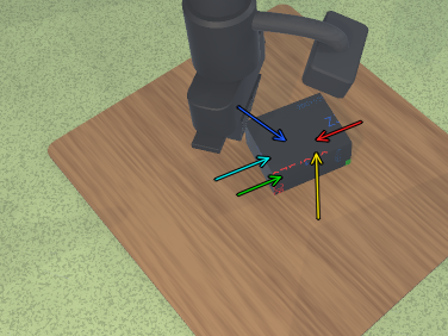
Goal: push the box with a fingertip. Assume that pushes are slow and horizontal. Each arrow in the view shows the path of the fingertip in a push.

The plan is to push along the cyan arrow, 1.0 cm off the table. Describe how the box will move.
It slides along with almost no turn.
